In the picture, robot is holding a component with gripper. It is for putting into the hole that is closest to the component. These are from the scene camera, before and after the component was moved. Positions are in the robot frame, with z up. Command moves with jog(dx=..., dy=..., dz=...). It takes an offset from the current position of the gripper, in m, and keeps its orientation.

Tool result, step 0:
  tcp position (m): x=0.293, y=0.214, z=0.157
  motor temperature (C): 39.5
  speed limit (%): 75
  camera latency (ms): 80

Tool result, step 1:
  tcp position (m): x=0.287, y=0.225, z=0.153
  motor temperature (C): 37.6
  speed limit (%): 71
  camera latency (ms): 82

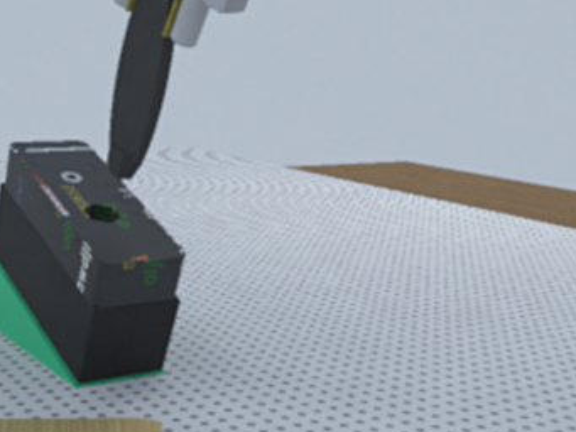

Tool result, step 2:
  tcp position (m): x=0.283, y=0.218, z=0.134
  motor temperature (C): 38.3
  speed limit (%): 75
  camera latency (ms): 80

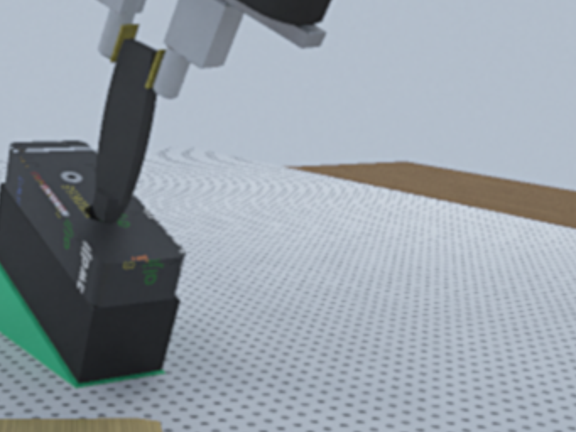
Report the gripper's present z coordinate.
0.134
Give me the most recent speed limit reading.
75%
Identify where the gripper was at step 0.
x=0.293, y=0.214, z=0.157
